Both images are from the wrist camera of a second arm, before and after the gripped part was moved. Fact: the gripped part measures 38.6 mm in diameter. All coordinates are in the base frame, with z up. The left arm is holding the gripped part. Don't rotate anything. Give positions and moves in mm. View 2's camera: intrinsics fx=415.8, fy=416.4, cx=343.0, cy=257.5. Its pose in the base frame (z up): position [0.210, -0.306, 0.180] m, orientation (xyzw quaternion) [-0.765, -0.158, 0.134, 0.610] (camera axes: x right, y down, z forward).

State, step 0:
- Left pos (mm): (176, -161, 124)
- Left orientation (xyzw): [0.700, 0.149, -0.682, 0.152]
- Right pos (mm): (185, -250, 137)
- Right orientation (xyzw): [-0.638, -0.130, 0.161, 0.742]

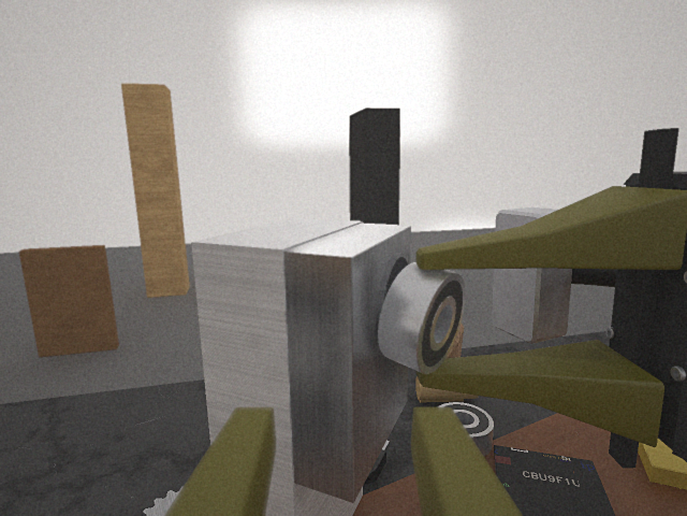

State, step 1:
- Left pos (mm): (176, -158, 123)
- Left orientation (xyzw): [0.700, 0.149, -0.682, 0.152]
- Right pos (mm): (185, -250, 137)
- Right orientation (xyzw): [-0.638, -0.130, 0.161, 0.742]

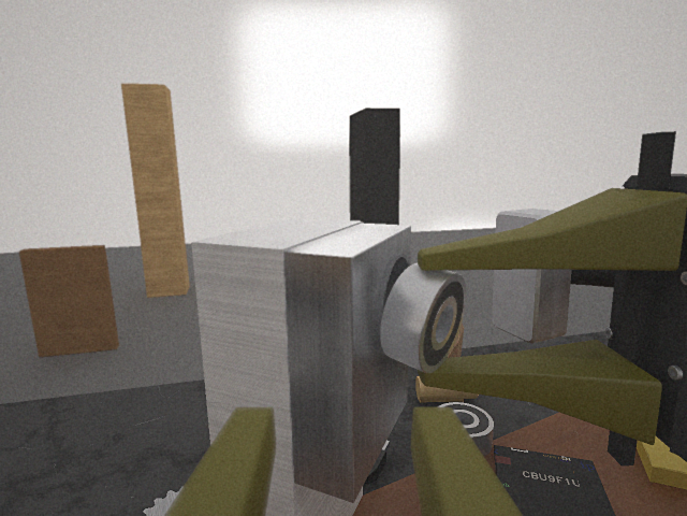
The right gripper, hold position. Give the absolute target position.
(185, -250, 137)
